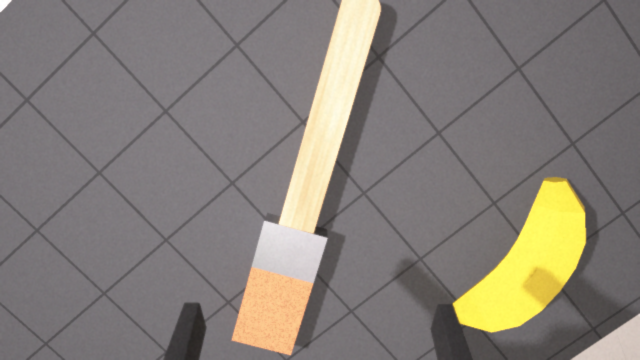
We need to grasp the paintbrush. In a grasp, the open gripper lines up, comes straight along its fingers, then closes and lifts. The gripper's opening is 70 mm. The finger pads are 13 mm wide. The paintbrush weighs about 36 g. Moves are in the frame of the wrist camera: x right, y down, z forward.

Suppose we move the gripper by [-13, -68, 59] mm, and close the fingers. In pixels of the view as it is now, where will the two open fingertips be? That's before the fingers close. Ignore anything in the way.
[208, 118] and [368, 119]

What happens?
The fingers miss it, and close on air.
